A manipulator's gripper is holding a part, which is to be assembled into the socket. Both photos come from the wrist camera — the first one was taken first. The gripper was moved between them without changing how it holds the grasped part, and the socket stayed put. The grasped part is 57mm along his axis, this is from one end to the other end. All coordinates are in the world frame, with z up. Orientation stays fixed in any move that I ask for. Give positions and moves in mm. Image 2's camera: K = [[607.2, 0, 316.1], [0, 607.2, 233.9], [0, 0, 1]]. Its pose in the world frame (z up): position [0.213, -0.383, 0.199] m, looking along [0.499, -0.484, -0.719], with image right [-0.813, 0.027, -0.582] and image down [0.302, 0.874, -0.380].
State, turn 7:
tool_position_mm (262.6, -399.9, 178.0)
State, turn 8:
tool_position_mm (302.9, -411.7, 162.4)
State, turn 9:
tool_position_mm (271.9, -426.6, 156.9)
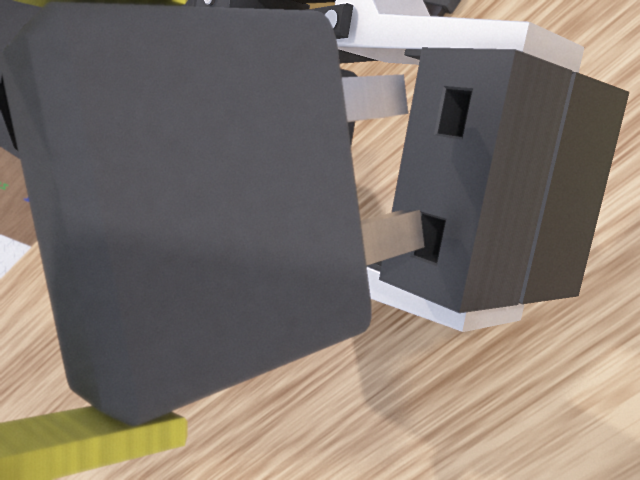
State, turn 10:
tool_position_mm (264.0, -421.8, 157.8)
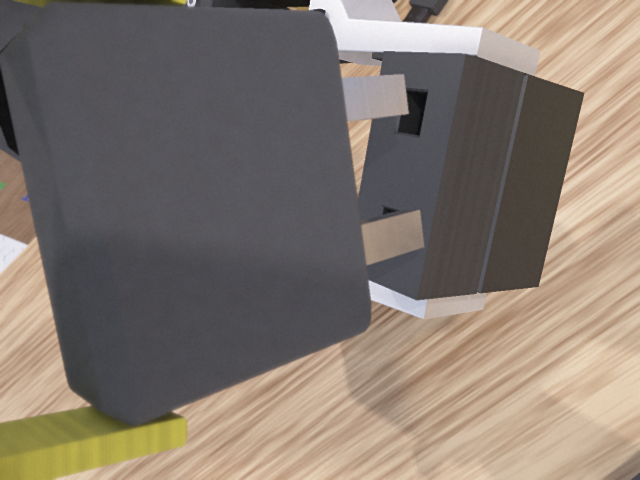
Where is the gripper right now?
(264.0, -421.8, 157.8)
